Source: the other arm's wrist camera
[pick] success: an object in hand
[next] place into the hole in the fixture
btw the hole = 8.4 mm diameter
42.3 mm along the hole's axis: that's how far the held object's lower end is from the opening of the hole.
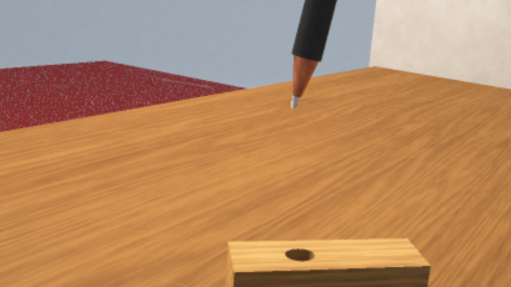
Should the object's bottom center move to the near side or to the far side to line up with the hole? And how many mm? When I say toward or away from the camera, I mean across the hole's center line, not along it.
3.7 mm to the far side
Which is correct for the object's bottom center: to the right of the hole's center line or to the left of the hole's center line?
left
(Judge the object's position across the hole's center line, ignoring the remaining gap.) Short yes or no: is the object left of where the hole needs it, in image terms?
Yes
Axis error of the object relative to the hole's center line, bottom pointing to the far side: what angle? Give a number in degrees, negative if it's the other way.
-3
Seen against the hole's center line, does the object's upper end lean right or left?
right
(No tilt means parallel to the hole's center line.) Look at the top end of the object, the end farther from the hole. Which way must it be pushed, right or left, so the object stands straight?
Left
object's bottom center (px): (293, 108)
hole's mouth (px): (300, 254)
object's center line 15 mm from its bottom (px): (307, 52)
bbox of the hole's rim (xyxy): [285, 248, 315, 261]
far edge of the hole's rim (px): (300, 248)
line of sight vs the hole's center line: 66°
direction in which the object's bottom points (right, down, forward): [-0.27, 0.95, 0.16]
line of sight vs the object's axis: 81°
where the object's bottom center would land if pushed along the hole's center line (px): (280, 259)
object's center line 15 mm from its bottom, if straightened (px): (298, 51)
